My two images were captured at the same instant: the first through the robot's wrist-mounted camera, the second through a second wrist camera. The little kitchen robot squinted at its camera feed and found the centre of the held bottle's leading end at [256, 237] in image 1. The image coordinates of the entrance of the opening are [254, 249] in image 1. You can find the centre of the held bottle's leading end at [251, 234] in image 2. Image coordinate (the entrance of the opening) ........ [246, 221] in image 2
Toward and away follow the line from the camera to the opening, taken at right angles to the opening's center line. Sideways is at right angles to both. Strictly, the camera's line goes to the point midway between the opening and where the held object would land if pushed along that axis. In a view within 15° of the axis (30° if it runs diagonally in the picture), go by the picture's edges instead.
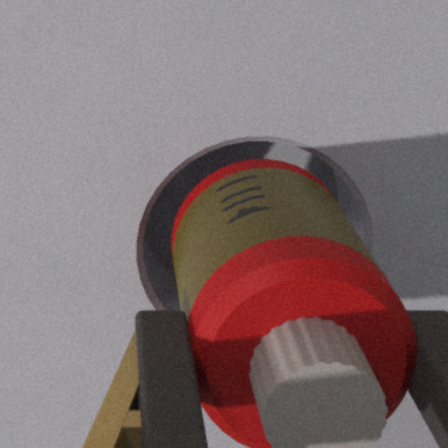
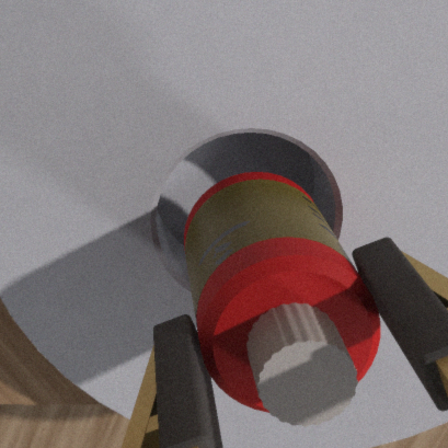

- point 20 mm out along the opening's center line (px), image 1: [271, 297]
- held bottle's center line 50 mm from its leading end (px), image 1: [310, 379]
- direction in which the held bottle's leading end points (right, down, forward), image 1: [0.00, -0.33, 0.94]
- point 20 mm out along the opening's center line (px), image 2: [260, 258]
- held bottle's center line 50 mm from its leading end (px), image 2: [295, 352]
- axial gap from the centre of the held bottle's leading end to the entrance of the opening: 1.1 mm
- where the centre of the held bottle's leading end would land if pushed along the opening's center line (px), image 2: [251, 232]
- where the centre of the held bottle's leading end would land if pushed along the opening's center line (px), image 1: [255, 234]
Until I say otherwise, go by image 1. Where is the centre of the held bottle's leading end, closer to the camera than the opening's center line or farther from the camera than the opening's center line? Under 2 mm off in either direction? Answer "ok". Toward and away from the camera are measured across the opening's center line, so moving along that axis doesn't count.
closer
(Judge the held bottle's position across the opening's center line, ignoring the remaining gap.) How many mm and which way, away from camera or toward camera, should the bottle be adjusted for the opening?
2.7 mm away from the camera.
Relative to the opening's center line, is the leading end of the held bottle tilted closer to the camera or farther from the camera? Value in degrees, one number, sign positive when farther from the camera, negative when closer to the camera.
0
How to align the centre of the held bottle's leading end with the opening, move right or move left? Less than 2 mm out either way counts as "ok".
ok
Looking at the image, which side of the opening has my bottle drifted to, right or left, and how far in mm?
Right, 1.1 mm
